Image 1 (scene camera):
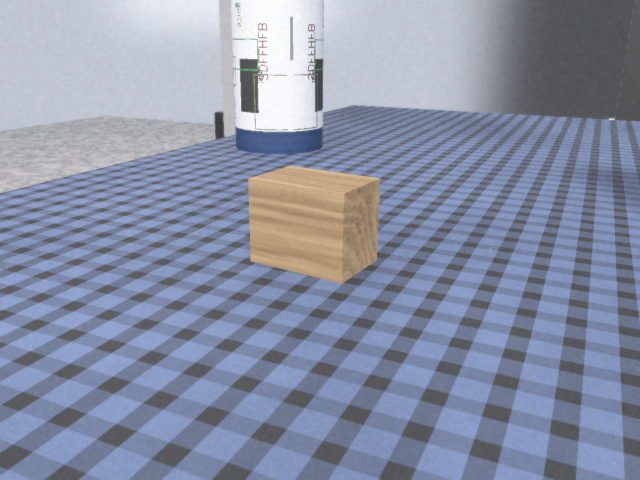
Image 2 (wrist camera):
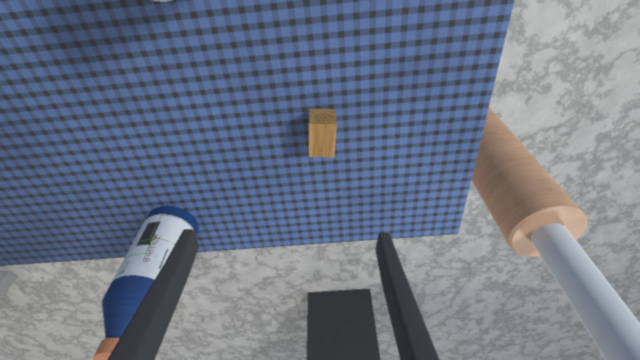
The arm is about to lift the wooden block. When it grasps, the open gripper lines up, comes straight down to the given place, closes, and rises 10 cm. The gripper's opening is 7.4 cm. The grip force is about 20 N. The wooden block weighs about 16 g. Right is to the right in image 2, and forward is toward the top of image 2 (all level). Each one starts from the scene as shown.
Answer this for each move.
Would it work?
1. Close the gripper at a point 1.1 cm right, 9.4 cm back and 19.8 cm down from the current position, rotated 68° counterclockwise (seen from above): No.
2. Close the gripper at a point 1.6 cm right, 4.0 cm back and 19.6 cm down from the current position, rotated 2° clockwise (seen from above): No.
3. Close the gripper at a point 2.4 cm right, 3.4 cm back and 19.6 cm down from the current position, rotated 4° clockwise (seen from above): No.
